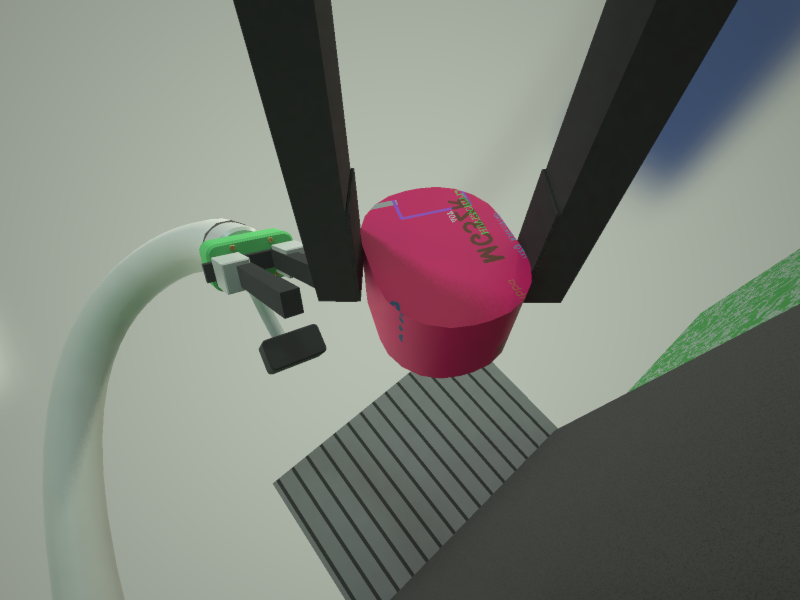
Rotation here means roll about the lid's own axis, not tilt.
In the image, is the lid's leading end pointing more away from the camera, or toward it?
Away

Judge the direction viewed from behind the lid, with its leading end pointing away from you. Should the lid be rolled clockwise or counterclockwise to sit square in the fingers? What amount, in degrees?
18 deg clockwise
